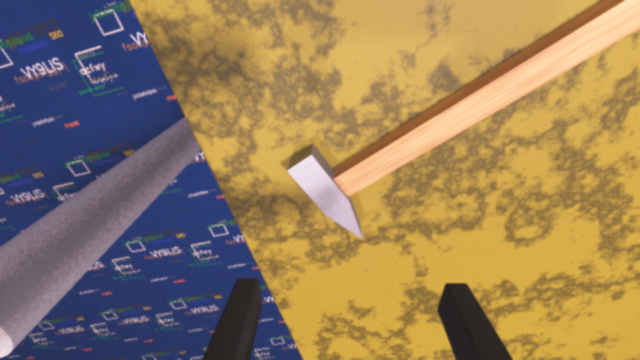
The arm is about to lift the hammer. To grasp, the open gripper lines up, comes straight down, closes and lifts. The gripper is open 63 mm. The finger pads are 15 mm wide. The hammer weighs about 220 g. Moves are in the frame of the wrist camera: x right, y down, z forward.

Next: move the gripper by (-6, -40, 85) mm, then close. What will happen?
The fingers miss it, and close on air.

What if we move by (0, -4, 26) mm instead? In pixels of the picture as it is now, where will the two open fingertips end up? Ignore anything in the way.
(273, 260) and (416, 263)

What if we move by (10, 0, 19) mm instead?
(293, 275) and (444, 278)

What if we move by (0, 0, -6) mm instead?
(257, 299) and (447, 304)
